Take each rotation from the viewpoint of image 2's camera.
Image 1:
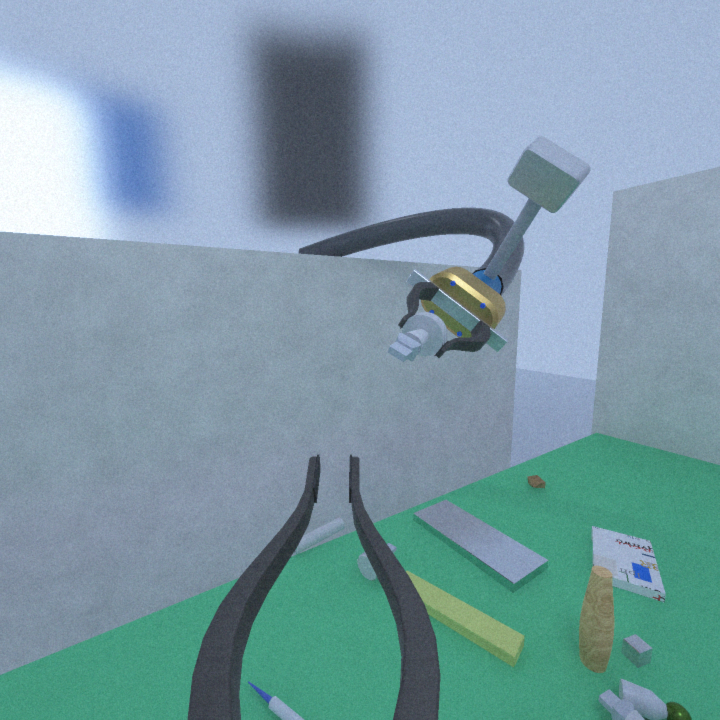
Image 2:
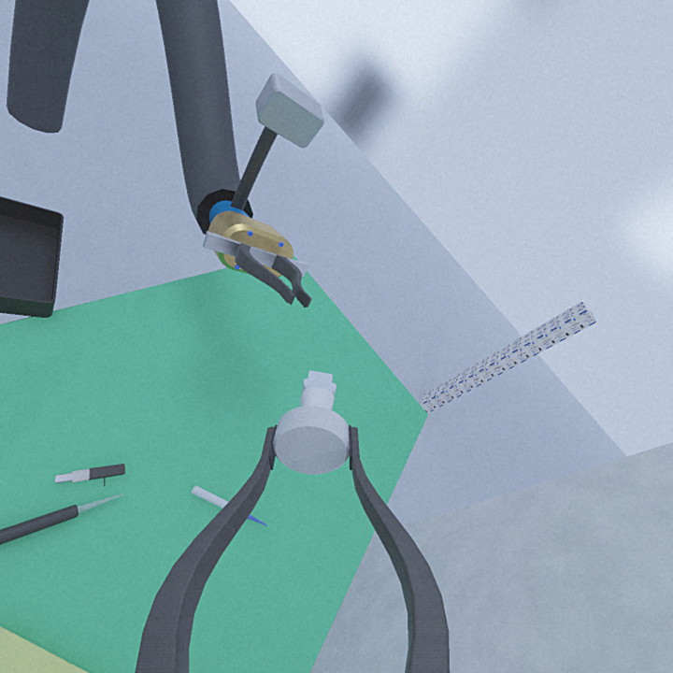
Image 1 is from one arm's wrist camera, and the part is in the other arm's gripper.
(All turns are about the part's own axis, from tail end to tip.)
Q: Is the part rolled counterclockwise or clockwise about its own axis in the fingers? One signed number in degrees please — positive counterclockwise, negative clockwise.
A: -10.7
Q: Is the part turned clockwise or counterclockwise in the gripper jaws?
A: clockwise
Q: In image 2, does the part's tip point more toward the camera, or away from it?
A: away
